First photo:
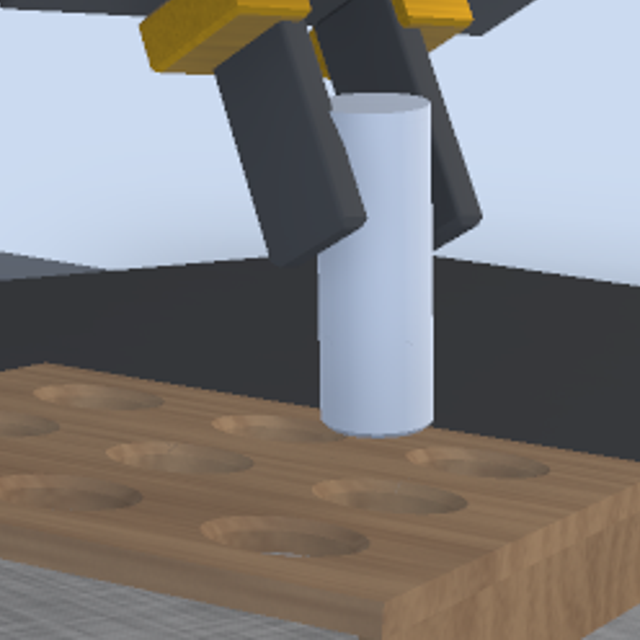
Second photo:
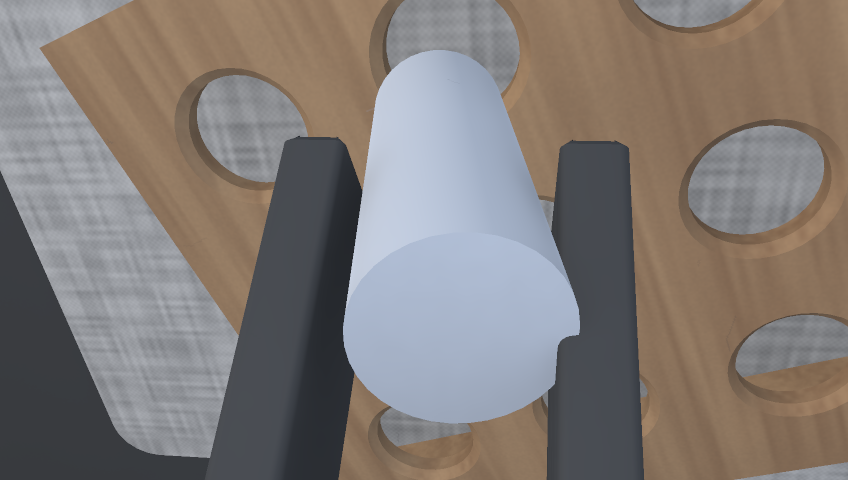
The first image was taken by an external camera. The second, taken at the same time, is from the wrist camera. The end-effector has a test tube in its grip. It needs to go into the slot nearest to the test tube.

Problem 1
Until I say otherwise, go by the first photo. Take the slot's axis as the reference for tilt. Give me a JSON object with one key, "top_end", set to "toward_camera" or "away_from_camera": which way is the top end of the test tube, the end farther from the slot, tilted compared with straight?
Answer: {"top_end": "toward_camera"}
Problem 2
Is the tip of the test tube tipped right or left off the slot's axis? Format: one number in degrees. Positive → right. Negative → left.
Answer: 5
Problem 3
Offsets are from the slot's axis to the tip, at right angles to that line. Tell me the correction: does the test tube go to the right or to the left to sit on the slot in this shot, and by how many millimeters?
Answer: To the right, 3 millimeters
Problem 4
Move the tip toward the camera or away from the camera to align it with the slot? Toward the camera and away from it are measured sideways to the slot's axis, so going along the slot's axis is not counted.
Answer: toward
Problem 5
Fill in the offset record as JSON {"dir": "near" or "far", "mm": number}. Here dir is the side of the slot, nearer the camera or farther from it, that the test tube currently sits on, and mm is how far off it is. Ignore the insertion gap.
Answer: {"dir": "far", "mm": 3}
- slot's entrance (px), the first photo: (389, 496)
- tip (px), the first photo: (377, 422)
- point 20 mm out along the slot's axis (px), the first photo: (398, 378)
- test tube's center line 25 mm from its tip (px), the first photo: (375, 279)
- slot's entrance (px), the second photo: (448, 58)
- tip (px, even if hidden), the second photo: (438, 112)
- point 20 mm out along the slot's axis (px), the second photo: (432, 102)
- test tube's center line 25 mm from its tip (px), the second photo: (445, 180)
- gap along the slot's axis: 12 mm
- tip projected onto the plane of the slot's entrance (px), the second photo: (447, 86)
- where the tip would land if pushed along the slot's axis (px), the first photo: (372, 490)
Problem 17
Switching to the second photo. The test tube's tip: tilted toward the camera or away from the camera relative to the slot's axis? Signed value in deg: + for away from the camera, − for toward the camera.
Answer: 5
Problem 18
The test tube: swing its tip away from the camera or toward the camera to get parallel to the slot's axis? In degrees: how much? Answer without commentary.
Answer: 5 deg toward
